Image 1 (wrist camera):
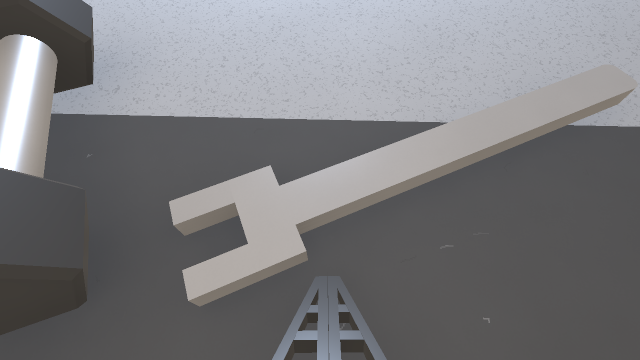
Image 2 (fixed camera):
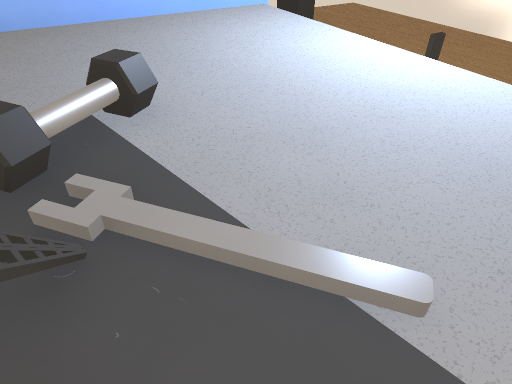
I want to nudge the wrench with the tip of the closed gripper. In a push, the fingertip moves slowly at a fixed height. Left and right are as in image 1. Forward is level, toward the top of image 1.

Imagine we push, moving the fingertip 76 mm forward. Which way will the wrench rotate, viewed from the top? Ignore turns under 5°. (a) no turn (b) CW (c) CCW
b
